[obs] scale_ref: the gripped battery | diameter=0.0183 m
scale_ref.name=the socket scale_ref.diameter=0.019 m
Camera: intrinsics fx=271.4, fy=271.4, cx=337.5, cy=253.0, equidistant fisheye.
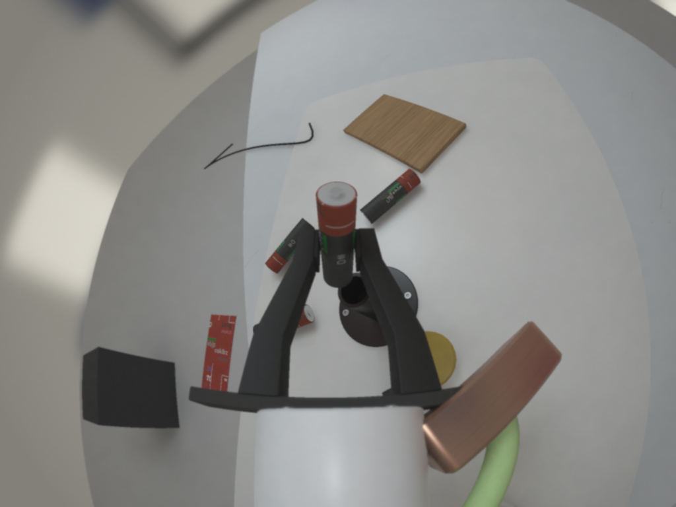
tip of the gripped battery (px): (337, 275)
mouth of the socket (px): (354, 289)
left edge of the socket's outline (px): (340, 291)
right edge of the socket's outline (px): (367, 287)
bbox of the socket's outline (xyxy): [340, 276, 367, 304]
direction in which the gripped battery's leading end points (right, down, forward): [0.01, 0.62, 0.79]
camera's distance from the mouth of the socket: 17.6 cm
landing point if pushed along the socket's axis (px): (346, 281)
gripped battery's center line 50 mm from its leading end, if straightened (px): (291, 242)
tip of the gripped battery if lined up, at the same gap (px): (345, 284)

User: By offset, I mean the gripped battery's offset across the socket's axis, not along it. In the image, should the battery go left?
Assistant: No

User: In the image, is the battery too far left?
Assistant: Yes

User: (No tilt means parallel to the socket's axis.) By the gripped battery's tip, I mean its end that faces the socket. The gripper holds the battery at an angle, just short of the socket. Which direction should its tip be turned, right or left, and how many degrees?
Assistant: Right, 25 degrees

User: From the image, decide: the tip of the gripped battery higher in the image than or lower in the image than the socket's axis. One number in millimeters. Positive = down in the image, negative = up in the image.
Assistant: -6.3

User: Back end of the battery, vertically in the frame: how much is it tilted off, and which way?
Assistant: 13°, up

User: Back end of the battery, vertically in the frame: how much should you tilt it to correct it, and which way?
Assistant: 13°, down
